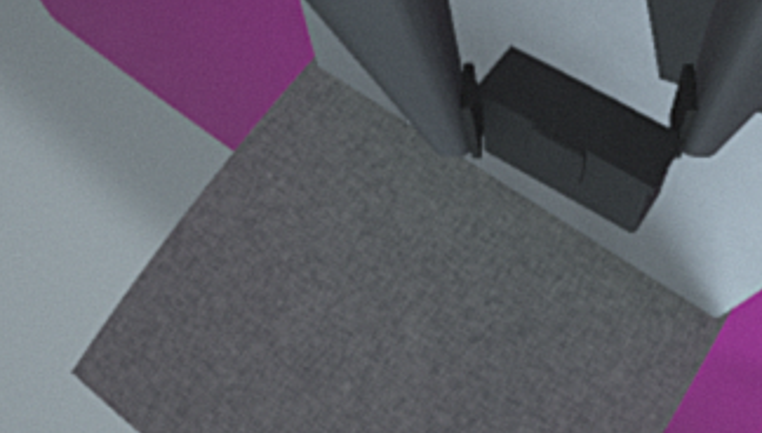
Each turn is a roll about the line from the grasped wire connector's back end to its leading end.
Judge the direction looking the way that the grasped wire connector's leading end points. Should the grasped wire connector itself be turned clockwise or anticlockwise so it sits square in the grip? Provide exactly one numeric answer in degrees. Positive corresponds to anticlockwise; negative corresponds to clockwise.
31.4
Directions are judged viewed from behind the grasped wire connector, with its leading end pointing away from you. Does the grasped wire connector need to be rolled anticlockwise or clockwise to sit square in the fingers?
Anticlockwise
